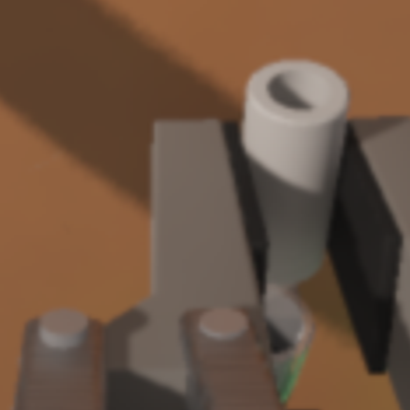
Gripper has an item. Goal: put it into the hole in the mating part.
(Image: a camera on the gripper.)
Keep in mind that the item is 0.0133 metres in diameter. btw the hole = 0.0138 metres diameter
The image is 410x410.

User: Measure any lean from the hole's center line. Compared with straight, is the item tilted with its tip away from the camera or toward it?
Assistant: It's tilted with its tip away from the camera.
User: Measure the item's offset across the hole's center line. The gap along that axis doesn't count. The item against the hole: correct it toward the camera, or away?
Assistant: toward the camera
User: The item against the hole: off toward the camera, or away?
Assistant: away
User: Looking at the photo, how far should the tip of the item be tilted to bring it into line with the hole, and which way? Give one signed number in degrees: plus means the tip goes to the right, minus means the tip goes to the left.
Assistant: -7.1°
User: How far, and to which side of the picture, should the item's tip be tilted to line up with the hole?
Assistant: 7.1° to the left
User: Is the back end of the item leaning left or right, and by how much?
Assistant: Left, 7.1°
